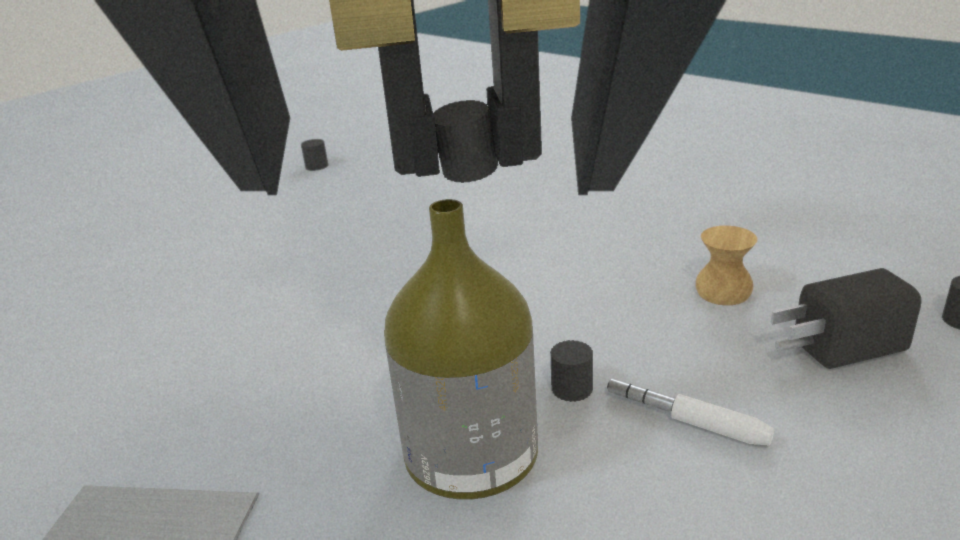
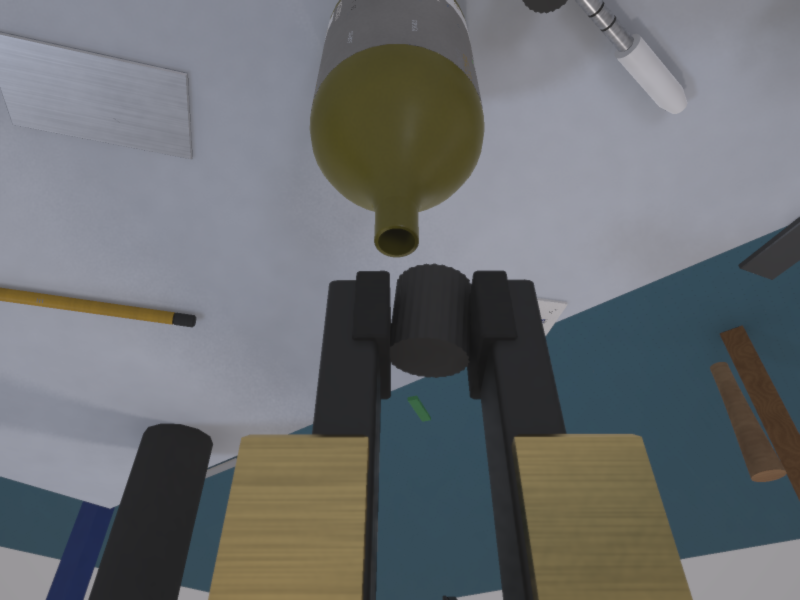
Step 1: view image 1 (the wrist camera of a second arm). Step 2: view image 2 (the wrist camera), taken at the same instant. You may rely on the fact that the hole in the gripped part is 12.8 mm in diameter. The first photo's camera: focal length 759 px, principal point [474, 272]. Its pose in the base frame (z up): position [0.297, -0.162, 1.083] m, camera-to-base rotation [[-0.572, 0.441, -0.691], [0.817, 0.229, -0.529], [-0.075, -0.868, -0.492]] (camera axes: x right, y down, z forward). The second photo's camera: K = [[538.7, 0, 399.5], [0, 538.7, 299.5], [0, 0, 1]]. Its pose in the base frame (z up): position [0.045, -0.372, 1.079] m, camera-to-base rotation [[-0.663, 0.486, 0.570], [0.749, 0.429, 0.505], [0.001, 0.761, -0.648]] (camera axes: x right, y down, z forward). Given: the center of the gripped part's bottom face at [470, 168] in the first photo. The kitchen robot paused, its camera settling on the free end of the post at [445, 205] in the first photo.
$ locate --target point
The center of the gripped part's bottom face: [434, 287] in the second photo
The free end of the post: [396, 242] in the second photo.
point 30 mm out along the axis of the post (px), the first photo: [436, 119]
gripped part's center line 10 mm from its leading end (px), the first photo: [465, 140]
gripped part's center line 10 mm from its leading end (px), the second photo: [431, 322]
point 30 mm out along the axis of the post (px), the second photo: [396, 336]
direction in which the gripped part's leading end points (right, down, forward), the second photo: [0.10, -0.82, 0.57]
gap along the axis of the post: 13.3 mm
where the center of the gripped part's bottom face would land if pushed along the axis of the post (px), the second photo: [431, 249]
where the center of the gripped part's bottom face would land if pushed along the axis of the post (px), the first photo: [473, 205]

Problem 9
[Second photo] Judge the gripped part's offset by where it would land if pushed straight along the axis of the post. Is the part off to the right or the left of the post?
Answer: It's off to the right.

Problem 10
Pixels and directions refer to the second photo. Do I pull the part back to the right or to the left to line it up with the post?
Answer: left

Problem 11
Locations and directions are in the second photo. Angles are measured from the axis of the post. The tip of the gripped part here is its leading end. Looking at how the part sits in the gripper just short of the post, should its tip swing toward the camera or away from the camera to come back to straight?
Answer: Its tip should swing 5.4° away from the camera.

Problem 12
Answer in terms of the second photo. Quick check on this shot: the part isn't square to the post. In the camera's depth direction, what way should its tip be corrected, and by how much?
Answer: Away from the camera, 5.4°

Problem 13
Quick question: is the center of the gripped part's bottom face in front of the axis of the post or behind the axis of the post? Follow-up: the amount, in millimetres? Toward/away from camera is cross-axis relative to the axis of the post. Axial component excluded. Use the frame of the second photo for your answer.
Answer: behind, 2.8 mm

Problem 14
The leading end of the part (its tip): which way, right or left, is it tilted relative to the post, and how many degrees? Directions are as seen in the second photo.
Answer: Right, 6.3°

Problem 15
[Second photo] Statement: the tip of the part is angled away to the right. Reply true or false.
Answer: true
